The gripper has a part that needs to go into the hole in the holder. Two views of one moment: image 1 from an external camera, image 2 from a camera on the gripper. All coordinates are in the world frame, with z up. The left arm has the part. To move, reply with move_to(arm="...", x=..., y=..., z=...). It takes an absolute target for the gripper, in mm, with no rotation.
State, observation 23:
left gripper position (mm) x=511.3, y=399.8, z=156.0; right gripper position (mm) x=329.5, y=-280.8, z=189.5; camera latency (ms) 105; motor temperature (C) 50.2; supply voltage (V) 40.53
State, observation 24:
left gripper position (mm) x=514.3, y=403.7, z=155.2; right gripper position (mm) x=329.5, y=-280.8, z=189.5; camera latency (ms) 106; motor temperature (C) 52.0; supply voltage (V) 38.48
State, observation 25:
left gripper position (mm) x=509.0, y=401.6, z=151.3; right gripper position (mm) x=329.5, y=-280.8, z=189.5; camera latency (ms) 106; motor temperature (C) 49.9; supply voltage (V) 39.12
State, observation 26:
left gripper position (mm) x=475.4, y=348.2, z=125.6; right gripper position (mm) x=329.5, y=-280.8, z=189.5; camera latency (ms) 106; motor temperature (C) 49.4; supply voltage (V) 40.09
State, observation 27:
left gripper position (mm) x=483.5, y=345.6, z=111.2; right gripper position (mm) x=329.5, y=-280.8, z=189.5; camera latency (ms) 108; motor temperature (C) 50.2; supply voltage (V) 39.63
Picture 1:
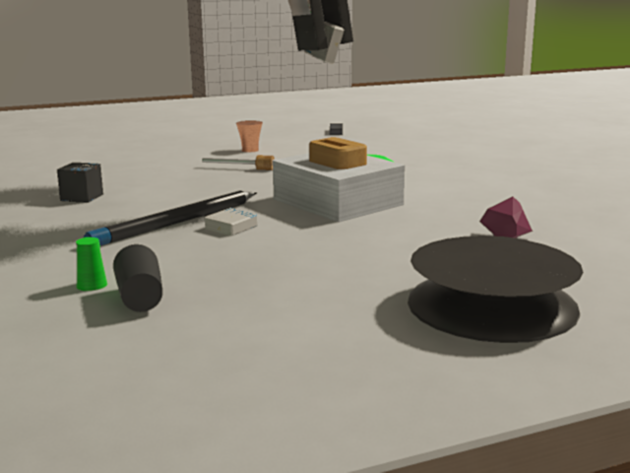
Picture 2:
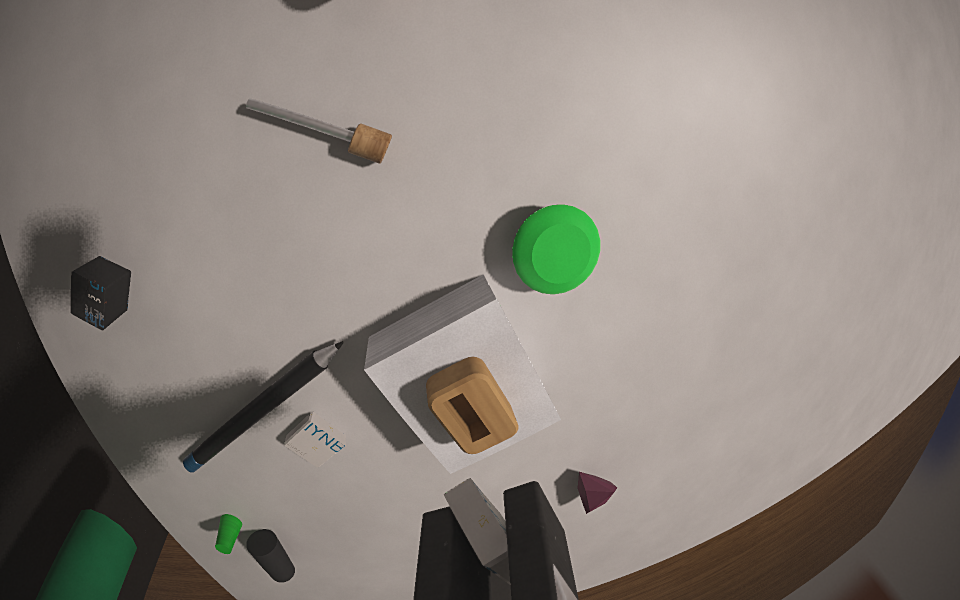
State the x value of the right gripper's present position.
329.5
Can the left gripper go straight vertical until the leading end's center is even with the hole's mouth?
move_to(arm="left", x=483.5, y=345.6, z=53.1)
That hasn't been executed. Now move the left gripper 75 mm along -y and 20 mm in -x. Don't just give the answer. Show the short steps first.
Now at x=483.5, y=345.6, z=111.2
Move by x=-20.0, y=-75.0, z=0.0
x: 483.5 - 20.0 = 463.5
y: 345.6 - 75.0 = 270.6
z: 111.2 + 0.0 = 111.2
Answer: move_to(arm="left", x=463.5, y=270.6, z=111.2)
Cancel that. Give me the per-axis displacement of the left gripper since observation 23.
x=-27.8, y=-54.2, z=-44.8
